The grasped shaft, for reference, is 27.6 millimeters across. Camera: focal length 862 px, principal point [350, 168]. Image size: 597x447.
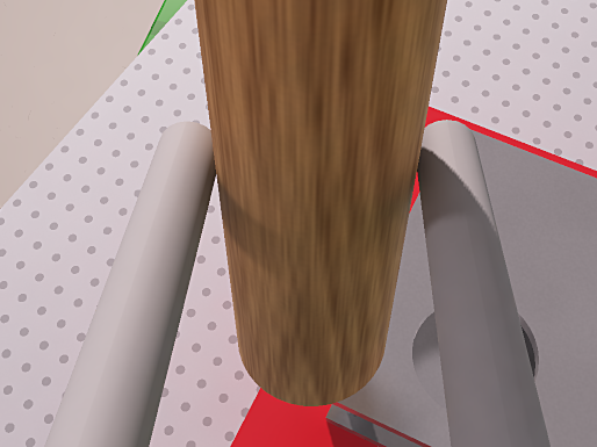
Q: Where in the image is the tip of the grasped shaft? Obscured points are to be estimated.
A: [312, 340]

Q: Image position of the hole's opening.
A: [475, 354]

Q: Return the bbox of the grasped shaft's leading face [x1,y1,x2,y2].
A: [249, 285, 374, 399]

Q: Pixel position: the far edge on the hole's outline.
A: [482, 295]

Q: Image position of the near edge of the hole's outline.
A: [467, 417]

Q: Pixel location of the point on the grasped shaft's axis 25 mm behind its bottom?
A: [313, 272]

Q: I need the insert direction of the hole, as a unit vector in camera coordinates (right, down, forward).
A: [0.01, 0.47, 0.88]

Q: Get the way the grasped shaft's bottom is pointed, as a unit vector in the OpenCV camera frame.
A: [-0.05, 0.61, 0.79]

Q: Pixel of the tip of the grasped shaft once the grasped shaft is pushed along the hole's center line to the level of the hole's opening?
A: [318, 379]

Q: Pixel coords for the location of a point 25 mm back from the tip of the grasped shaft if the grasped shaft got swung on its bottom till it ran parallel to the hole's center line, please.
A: [305, 294]

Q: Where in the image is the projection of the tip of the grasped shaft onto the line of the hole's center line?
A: [494, 311]

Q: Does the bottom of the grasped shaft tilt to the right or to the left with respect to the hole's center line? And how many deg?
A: Left, 1.3°

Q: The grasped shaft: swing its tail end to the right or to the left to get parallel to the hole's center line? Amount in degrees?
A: Left, 1.3°

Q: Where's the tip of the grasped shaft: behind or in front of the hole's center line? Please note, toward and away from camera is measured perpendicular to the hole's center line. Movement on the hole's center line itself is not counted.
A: In front

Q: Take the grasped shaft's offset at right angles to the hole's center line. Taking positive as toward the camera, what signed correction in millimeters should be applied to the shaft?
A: -11.7 mm

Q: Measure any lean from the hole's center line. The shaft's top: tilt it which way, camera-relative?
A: Toward the camera.

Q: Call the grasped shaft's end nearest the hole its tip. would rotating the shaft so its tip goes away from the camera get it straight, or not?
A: yes
